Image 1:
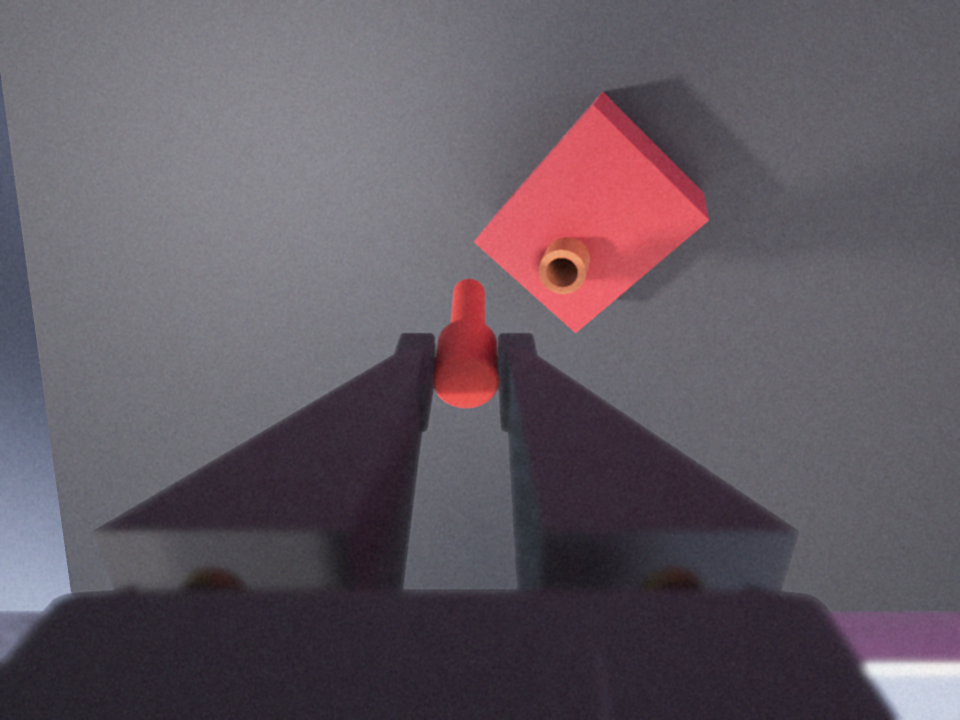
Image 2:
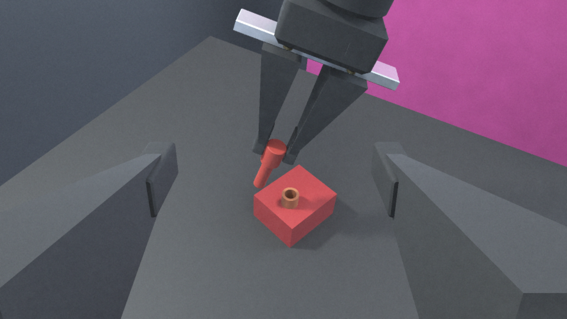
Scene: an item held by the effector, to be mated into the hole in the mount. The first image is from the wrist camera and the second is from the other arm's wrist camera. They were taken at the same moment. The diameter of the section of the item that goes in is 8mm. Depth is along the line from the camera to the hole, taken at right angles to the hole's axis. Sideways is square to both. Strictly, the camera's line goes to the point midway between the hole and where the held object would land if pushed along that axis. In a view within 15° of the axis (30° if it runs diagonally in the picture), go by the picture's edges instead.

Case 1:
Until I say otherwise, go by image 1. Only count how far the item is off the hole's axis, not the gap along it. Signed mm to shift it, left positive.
-19 mm
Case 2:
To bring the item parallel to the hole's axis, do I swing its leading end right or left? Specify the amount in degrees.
15 deg right
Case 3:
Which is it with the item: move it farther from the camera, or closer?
Move it closer to the camera, 12 mm.
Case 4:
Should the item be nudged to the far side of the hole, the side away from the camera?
No
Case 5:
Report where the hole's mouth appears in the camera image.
(562, 272)
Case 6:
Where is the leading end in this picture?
(469, 292)
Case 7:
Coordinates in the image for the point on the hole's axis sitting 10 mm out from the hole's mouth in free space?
(555, 288)
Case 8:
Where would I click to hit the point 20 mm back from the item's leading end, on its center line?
(467, 332)
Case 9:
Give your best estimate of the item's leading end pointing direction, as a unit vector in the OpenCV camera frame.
[0.00, -0.55, 0.83]
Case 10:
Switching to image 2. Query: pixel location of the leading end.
(259, 183)
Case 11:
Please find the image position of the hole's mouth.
(290, 194)
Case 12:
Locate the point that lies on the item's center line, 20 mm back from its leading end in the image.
(267, 165)
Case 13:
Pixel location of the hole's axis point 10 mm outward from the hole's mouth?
(291, 184)
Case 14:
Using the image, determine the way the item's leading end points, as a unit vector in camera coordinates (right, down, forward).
[-0.32, 0.62, 0.72]
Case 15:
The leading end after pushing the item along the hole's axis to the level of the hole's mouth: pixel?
(258, 193)
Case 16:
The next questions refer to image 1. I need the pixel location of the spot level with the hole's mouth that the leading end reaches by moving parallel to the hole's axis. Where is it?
(480, 275)
